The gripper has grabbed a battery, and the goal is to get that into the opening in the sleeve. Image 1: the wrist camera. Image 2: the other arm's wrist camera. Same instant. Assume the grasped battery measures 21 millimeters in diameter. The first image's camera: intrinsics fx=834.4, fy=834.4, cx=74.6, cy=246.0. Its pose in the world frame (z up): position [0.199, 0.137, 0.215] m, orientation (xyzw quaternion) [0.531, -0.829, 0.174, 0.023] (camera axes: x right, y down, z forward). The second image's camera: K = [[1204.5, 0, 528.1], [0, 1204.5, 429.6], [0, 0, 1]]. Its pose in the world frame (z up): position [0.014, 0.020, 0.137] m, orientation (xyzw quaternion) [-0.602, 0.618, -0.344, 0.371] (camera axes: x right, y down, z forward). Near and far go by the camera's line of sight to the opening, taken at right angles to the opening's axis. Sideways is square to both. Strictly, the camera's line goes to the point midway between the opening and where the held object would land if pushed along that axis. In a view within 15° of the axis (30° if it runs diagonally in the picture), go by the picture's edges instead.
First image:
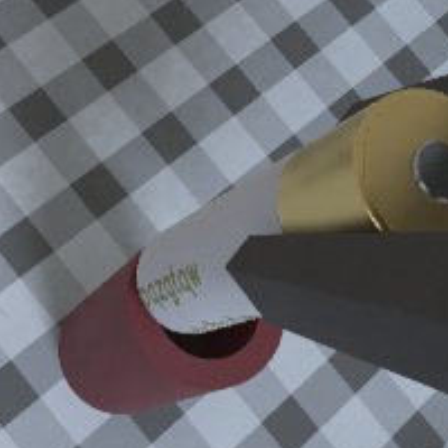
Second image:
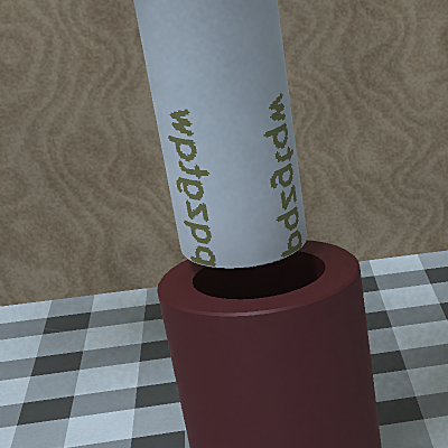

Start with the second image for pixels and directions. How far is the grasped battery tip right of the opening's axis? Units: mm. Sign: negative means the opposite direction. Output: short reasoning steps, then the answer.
Tip at [244, 243], opening at [259, 273]
Gap along the axis ≈ 3.3 mm
Pushed straight in, it lands at [248, 261]
Its miss has a component of 9.3 px left
Scale that way ≈ 6.07 px/mm
Offset = 9.3 / 6.07 = 1.5 mm
Answer: -1.5
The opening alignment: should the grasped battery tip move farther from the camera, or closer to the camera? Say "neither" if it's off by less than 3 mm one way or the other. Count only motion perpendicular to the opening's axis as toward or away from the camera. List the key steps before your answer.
The second image: tip at [244, 243], opening at [259, 273]
The first image: tip at [187, 279], opening at [208, 304]
Let g be the gap along the axis, d the offset away from the second image's camera, and s the offset to the right in the second image
s ≈ -1.5 mm
In the second image it looks 5.3 mm out along the axis: 0.94 g + 0.35 d = 5.3
In the first image it looks -5.9 mm across the axis (down is positive): -0.98 d - 0.21 s = -5.9
Solving: g = 3.3 mm, d = 6.3 mm
Answer: Closer
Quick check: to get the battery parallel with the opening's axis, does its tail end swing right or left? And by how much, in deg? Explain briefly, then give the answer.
Tip at [244, 243]
30 mm back along its center line: [216, 65]
If it were straight, that would be at [214, 62]
The difference has a component of 1.7 px right
At about 6.55 px/mm, that's 1.7 / 6.55 = 0.3 mm
Its tail end leans asin(0.3 / 30) = 1° that way, so its tip points left
Answer: Left, 1°
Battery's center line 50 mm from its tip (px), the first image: [335, 216]
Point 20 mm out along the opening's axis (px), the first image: [250, 281]
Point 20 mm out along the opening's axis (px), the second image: [240, 155]
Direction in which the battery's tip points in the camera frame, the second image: [0.02, 0.84, 0.55]
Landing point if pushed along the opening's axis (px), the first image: [181, 283]
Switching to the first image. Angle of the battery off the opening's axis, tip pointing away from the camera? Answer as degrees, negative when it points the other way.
-1
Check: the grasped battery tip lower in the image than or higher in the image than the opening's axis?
Higher
